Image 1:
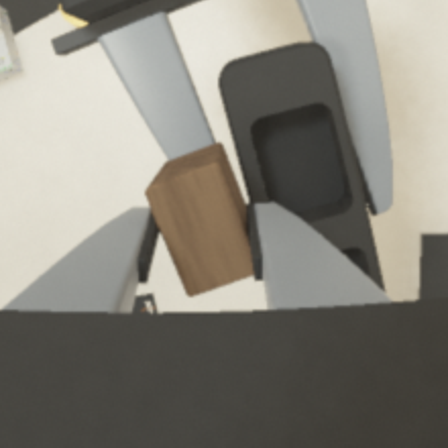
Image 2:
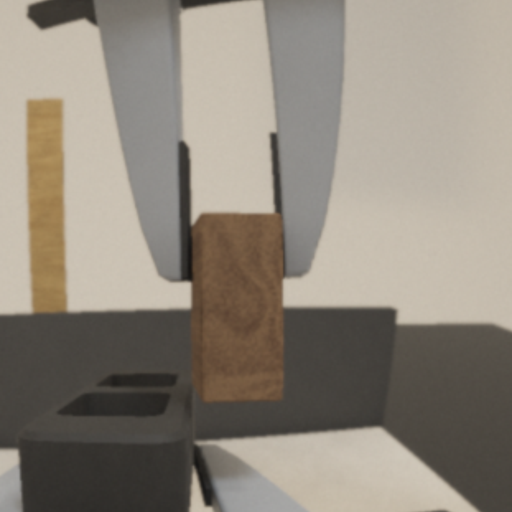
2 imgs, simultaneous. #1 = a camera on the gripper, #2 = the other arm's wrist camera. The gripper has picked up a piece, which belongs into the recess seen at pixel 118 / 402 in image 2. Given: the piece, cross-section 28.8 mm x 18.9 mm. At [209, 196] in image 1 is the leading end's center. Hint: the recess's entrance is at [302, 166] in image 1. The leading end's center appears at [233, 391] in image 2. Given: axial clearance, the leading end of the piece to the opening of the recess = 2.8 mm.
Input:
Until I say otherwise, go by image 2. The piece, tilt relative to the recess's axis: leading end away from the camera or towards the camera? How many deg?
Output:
1° away
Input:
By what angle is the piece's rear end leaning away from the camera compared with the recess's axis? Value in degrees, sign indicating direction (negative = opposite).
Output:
-1
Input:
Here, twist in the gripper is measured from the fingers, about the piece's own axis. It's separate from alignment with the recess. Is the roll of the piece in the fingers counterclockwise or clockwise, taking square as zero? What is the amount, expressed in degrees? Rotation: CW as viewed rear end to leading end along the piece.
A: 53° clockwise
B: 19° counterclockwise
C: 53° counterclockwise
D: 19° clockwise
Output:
B
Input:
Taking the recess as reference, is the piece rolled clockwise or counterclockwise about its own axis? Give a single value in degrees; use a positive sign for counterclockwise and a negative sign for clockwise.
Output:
6
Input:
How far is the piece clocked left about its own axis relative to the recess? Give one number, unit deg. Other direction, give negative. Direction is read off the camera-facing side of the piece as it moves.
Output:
-6
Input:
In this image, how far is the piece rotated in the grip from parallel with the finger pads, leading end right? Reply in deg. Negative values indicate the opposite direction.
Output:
-1
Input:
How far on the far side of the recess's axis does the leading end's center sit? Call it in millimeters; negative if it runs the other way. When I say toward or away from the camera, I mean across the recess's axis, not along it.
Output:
0
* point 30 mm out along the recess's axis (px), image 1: [314, 187]
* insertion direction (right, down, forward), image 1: [0.01, -0.08, 1.00]
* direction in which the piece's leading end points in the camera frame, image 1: [0.02, -0.06, 1.00]
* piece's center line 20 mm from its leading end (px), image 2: [233, 311]
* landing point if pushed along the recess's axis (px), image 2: [233, 402]
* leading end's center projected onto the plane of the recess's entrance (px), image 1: [209, 194]
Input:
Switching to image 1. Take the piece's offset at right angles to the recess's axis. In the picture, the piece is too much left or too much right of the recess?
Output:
Too much left
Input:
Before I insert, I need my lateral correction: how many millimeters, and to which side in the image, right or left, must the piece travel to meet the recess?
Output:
28 mm, right
